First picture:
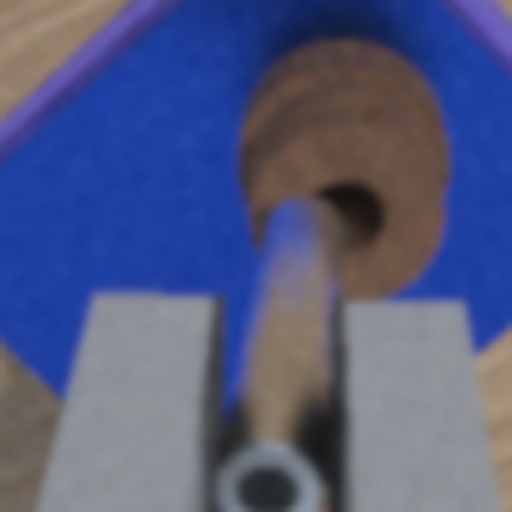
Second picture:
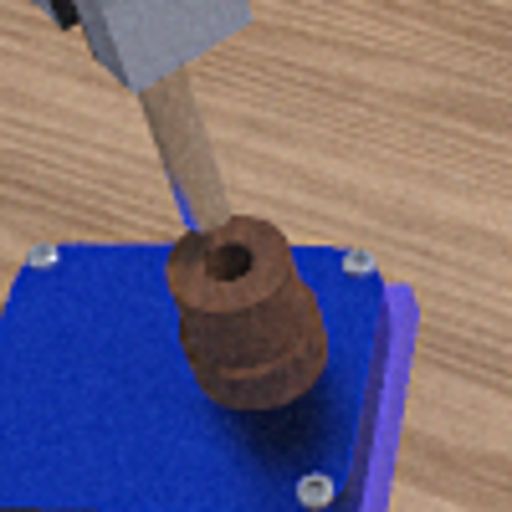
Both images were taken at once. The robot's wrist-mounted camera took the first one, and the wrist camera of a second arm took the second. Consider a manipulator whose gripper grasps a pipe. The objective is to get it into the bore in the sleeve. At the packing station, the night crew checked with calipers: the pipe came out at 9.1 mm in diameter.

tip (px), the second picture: [207, 213]
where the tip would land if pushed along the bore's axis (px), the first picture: [305, 208]
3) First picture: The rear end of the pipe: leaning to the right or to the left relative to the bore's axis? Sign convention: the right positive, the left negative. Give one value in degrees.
-3
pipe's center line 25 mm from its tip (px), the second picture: [169, 104]
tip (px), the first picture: [305, 234]
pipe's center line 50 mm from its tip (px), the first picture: [275, 445]
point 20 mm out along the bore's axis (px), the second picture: [199, 183]
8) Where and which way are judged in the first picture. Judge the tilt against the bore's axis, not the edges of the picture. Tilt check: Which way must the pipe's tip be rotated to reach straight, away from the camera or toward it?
The tip must be rotated 2° toward the camera.
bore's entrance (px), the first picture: [346, 218]
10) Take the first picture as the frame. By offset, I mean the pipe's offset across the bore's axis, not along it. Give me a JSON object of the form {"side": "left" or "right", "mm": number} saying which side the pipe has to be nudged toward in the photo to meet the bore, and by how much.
{"side": "right", "mm": 5}
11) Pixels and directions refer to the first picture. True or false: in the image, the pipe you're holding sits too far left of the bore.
True
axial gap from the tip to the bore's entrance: 0.008 m
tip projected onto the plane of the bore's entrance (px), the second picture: [217, 243]
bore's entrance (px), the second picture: [227, 261]
